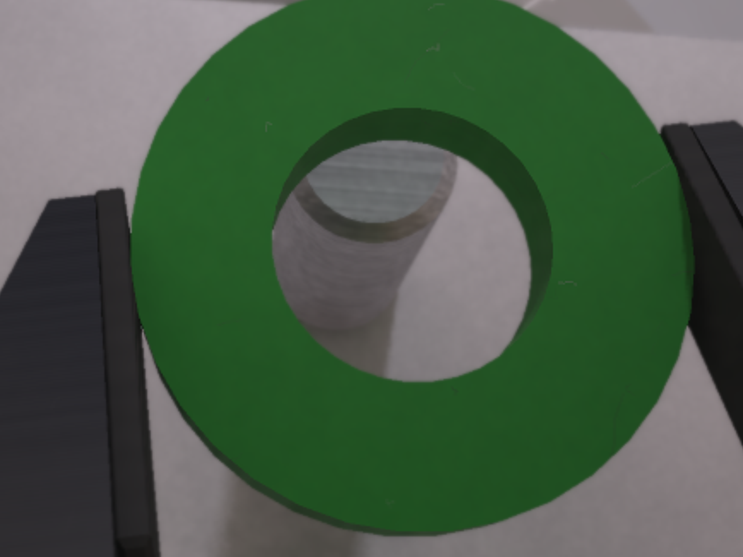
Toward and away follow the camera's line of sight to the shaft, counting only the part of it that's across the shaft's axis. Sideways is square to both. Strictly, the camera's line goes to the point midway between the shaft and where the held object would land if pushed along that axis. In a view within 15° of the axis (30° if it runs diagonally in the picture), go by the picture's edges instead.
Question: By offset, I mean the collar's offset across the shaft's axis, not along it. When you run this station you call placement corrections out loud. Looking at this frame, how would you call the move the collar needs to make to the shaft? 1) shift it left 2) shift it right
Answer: 1
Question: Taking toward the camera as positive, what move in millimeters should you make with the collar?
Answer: -11 mm
